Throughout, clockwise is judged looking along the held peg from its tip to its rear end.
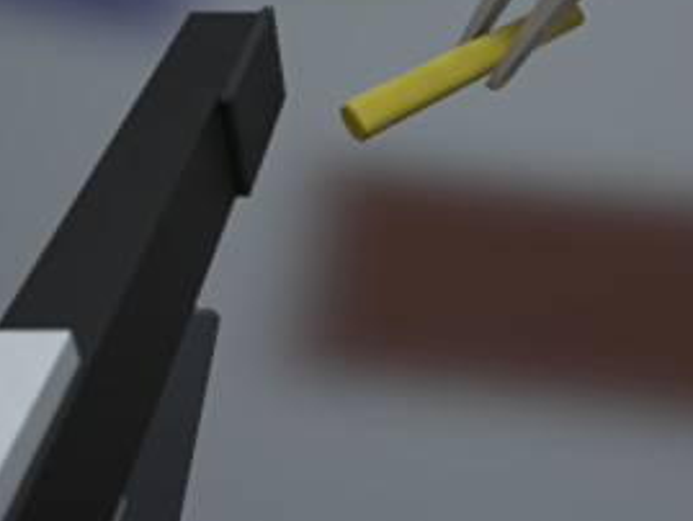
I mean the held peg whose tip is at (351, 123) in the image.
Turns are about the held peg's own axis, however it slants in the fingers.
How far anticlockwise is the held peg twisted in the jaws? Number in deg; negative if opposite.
-18
